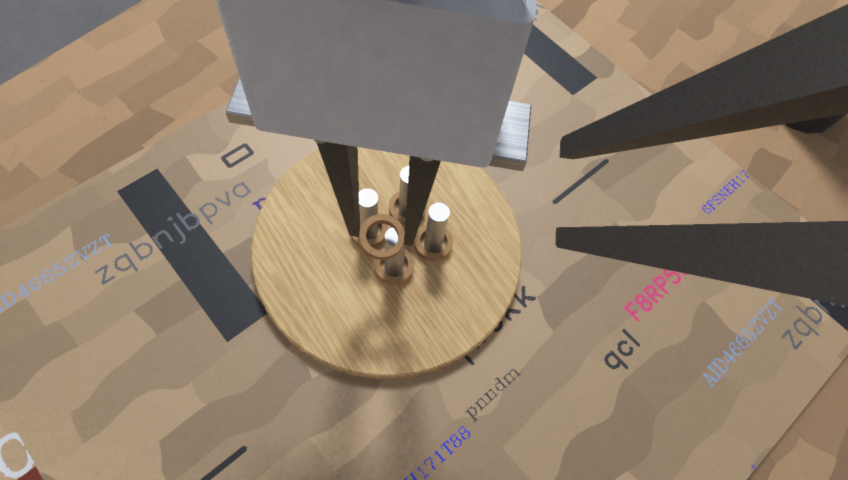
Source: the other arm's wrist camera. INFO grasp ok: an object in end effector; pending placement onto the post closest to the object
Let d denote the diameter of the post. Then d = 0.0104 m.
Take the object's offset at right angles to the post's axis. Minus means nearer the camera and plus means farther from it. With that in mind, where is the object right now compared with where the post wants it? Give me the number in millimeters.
-5 mm
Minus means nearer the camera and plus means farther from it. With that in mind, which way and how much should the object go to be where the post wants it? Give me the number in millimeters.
+5 mm
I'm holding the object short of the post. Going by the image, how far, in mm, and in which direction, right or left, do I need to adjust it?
7 mm, right
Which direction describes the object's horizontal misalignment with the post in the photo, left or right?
Left
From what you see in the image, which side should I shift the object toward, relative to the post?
The right
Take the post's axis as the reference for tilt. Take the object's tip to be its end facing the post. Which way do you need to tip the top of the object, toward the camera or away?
away
